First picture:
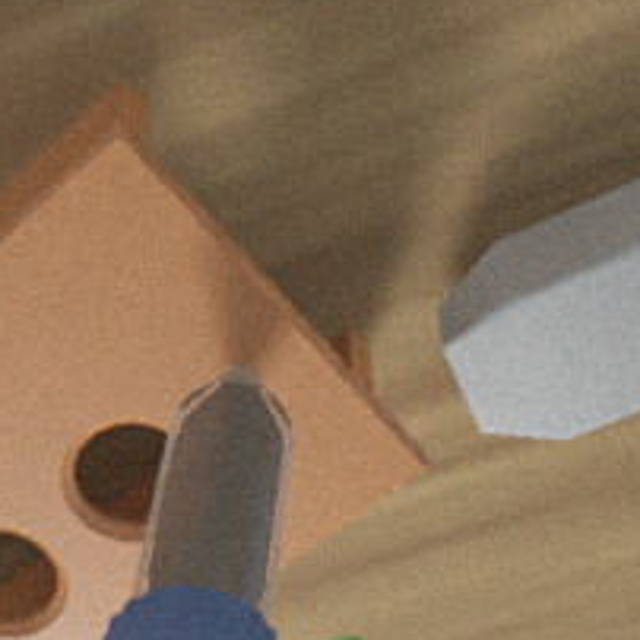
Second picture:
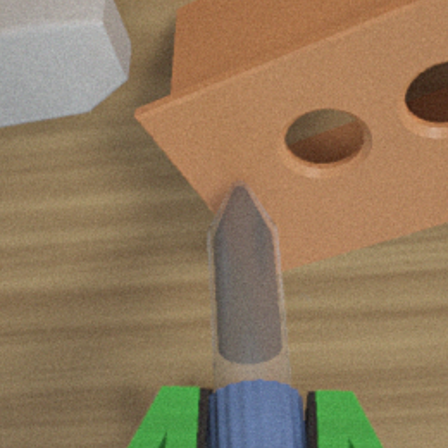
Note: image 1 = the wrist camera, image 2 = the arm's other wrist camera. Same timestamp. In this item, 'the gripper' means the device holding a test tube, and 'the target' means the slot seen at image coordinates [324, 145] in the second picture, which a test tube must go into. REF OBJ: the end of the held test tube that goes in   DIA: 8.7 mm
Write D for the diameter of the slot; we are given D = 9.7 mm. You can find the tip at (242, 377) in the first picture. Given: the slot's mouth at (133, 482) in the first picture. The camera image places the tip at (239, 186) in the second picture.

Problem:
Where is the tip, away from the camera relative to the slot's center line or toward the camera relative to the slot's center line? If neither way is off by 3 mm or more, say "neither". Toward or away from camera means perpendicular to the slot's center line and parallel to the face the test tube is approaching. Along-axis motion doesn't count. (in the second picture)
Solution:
away
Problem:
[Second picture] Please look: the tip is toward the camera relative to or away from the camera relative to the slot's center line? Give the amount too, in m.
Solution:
away, 0.007 m
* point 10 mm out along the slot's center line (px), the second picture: (326, 210)
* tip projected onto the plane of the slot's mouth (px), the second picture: (239, 184)
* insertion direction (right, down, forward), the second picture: [0.02, -0.89, 0.45]
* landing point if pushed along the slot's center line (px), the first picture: (242, 376)
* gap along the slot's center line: 0.000 m
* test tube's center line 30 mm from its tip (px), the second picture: (253, 391)
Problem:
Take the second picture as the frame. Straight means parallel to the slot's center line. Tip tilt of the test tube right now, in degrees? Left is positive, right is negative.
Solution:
+4°
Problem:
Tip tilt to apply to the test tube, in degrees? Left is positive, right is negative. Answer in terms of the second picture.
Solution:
-4°
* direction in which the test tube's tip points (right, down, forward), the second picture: [-0.05, -0.89, 0.45]
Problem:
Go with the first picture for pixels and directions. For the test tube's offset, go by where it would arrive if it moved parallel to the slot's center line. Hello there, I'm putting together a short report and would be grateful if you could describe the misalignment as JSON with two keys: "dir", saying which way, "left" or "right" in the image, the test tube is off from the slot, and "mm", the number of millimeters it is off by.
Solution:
{"dir": "right", "mm": 7}
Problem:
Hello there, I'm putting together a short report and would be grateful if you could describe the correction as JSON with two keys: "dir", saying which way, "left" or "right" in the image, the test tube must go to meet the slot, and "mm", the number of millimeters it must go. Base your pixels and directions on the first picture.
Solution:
{"dir": "left", "mm": 7}
